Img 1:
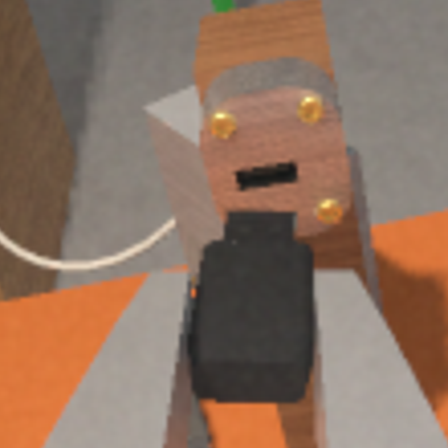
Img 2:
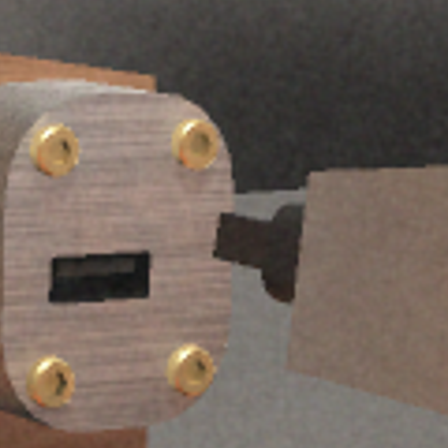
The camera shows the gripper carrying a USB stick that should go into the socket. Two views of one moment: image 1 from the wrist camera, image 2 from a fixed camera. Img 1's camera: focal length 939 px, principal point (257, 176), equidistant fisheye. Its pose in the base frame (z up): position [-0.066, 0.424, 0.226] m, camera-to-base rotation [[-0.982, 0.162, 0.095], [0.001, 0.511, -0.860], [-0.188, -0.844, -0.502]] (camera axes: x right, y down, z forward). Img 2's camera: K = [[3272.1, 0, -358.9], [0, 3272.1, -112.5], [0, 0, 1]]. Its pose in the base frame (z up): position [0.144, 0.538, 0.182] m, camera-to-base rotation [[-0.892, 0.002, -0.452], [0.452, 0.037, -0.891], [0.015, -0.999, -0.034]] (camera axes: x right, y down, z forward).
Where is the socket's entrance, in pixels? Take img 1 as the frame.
(266, 176)
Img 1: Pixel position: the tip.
(261, 220)
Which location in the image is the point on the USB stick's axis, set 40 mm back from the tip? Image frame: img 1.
(248, 381)
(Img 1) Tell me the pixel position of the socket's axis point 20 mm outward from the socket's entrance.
(267, 232)
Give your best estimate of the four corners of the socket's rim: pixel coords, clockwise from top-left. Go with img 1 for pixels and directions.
(234, 170), (295, 160), (299, 181), (239, 191)
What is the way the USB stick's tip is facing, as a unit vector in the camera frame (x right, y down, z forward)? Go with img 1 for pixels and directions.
[0.05, -0.52, 0.85]
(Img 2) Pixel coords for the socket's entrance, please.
(100, 277)
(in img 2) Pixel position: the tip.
(266, 242)
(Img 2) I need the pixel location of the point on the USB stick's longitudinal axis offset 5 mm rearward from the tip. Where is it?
(297, 249)
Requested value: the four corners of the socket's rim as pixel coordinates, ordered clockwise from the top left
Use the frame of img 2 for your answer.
(50, 257), (150, 250), (149, 298), (49, 305)
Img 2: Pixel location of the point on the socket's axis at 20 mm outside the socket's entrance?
(219, 307)
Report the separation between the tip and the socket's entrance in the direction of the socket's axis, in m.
0.0270 m
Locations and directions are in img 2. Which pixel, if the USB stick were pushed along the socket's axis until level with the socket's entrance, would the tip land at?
(102, 207)
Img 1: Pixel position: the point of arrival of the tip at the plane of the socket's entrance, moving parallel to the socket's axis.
(261, 145)
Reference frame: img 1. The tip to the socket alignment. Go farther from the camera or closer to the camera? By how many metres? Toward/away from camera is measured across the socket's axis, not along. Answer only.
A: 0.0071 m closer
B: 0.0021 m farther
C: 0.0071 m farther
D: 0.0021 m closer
C
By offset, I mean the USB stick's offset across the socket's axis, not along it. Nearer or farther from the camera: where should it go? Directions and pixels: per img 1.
farther
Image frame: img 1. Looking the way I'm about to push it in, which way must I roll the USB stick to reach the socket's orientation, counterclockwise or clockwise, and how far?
Counterclockwise, 10°.
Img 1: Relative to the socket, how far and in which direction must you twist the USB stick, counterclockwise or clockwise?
Twist it 10° counterclockwise.
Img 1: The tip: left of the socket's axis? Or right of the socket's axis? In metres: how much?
left, 0.0011 m
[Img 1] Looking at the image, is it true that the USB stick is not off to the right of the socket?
Yes
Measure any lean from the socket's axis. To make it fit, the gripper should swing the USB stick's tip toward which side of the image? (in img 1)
Left
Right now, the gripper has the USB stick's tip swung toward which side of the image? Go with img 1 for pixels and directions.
Right
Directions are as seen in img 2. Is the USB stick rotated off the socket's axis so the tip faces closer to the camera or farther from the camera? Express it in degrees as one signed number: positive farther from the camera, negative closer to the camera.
3
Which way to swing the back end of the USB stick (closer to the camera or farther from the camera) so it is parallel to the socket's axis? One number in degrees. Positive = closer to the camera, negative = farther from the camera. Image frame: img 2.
-3
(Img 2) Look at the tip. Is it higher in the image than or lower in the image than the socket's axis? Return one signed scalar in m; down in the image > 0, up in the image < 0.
-0.0070
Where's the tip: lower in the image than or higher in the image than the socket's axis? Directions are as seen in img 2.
higher
